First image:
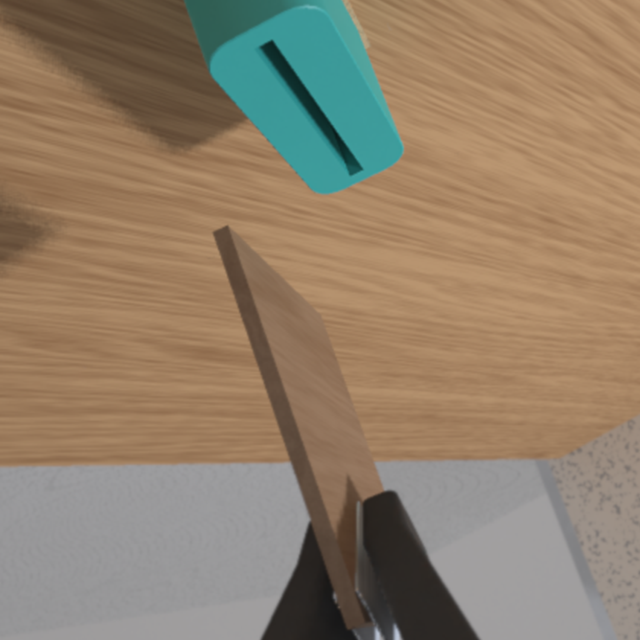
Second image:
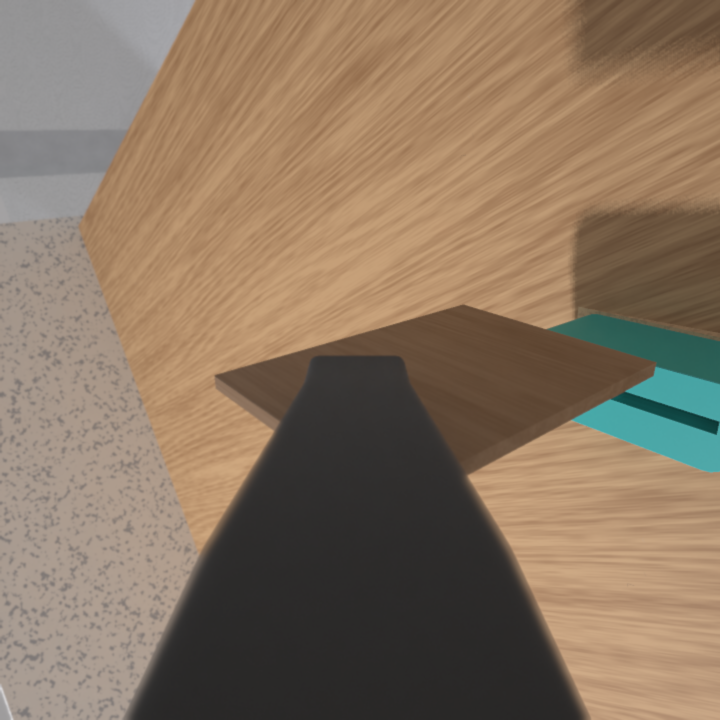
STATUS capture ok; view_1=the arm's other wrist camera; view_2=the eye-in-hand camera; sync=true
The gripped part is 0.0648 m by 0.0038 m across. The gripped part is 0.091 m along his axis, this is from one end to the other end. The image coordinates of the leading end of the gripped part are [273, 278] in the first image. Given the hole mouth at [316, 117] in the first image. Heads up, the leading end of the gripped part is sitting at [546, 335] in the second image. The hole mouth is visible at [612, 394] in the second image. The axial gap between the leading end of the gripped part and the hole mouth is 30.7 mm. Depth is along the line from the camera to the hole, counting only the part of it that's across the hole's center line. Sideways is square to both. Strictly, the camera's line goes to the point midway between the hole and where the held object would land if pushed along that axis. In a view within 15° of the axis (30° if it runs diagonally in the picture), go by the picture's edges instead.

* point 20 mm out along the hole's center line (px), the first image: [342, 187]
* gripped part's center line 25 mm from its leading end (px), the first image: [305, 367]

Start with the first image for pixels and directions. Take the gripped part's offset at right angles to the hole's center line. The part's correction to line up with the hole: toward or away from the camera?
Toward

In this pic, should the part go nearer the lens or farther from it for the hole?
Nearer
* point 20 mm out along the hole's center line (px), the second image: [577, 411]

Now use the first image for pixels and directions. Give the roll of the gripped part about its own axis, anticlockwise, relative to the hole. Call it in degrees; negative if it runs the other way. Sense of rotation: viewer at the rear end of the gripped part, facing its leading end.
-2.4

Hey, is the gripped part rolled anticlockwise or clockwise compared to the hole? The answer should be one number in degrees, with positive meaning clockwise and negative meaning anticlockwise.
2.4
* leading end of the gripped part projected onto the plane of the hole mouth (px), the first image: [237, 173]
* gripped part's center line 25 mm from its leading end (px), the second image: [491, 355]
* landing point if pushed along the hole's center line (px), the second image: [604, 315]

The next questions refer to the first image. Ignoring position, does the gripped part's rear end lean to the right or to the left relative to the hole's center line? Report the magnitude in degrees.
right, 0.3°

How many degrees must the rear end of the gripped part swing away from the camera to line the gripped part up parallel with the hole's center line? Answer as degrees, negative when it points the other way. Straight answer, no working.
1.2

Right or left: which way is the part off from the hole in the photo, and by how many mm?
Left, 24 mm
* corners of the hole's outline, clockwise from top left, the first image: [254, 48], [272, 39], [363, 169], [349, 176]

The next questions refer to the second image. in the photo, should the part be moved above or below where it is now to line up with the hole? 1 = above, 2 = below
2

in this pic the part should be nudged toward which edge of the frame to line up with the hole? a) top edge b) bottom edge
b

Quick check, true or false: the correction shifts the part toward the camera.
False
